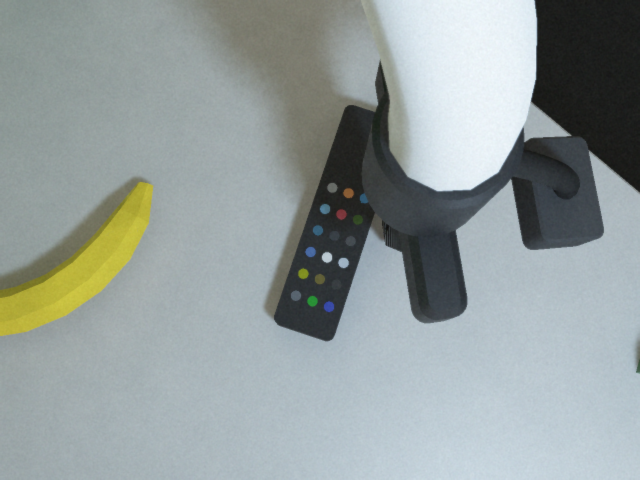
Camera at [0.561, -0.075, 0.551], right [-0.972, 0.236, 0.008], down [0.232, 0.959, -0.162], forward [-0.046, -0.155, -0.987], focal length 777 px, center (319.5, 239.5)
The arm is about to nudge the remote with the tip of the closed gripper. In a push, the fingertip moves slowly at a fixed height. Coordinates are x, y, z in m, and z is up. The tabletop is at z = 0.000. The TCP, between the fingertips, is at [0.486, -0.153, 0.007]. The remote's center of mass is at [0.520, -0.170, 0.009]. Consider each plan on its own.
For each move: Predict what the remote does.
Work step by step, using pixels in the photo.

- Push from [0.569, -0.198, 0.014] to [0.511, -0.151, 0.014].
Center of mass: [339, 222]
Path: [262, 198] to [358, 242]
Looking along the push, its line passes 0.008 m right of the center of mass.
Pushing on the right turns it counterclockwise.
Answer: It slides, and turns counterclockwise by about 30° (seen from above).

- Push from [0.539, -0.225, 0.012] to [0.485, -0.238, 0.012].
Center of mass: [339, 222]
Path: [295, 152] to [363, 118]
Looking along the push, its line passes 0.059 m left of the center of mass.
Pushing on the left turns it clockwise.
Answer: It slides, and turns clockwise by about 15° (seen from above).

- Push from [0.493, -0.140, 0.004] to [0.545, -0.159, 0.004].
Center of mass: [339, 222]
Path: [385, 254] to [309, 245]
Looking along the push, its line passes 0.018 m left of the center of mass.
Pushing on the left turns it clockwise.
Answer: It slides, and turns clockwise by about 30° (seen from above).

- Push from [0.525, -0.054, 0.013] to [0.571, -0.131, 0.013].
Center of mass: [339, 222]
Path: [372, 384] to [280, 291]
Looking along the push, its line passes 0.064 m left of the center of mass.
Pushing on the left turns it clockwise.
Answer: It slides, and turns clockwise by about 25° (seen from above).

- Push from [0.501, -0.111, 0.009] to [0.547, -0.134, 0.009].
Center of mass: [339, 222]
Path: [385, 296] to [314, 279]
Looking along the push, its line passes 0.044 m left of the center of mass.
Pushing on the left turns it clockwise.
Answer: It slides, and turns clockwise by about 20° (seen from above).

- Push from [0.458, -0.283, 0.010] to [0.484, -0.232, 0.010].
Center of mass: [339, 222]
Path: [383, 53] to [366, 127]
Looking along the push, its line passes 0.003 m left of the center of mass.
That leaves almost no lever to turn it.
Answer: It slides along with almost no turn.
